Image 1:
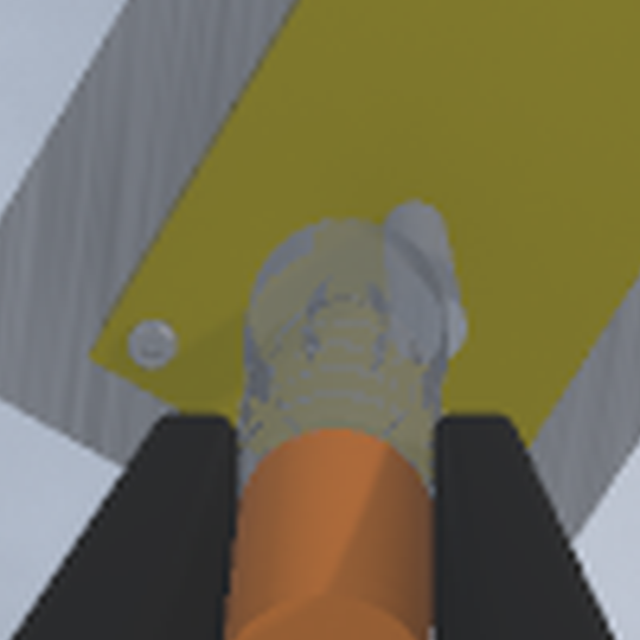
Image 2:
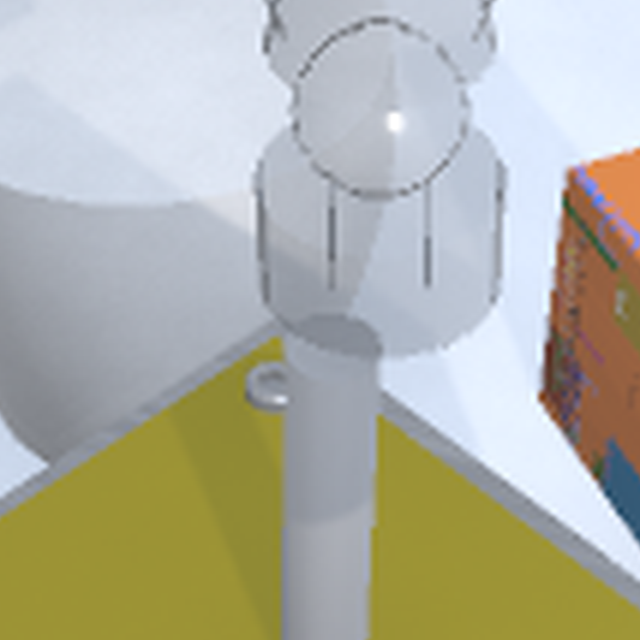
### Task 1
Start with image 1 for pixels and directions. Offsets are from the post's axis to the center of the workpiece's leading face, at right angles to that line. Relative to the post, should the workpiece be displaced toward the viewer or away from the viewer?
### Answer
Away from the viewer

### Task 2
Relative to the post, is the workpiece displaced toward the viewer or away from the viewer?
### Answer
Toward the viewer

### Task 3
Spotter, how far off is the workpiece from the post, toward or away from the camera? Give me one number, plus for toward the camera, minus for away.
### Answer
+2.2 mm

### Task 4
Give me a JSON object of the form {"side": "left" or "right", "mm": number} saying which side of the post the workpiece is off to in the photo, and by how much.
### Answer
{"side": "left", "mm": 7.4}

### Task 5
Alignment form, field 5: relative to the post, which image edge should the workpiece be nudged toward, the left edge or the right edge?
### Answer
Right edge

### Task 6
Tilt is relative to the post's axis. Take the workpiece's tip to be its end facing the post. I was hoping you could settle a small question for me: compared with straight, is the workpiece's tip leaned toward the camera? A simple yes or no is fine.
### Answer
Yes

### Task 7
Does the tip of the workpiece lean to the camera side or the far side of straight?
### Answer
It leans to the camera side, by 2°.

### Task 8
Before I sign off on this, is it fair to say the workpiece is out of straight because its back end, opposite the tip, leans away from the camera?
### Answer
Yes
